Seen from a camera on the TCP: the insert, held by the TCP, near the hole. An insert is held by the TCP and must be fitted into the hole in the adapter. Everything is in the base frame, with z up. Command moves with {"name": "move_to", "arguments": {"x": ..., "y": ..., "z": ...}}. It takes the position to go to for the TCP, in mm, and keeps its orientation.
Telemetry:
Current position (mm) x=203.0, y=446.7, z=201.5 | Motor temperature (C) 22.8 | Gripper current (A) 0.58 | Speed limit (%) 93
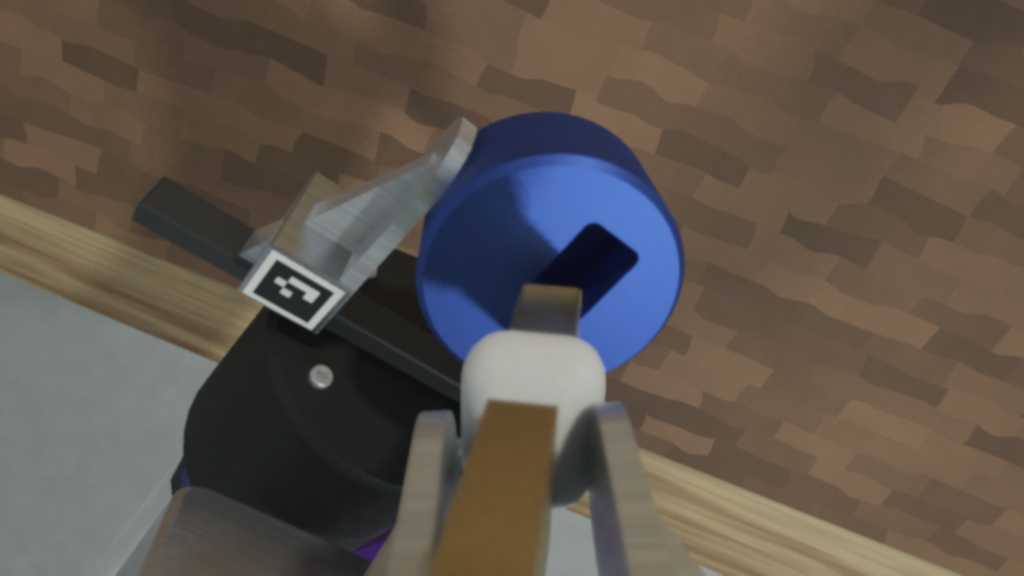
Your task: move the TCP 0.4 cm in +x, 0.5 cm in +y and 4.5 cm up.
{"name": "move_to", "arguments": {"x": 207.0, "y": 451.7, "z": 246.5}}
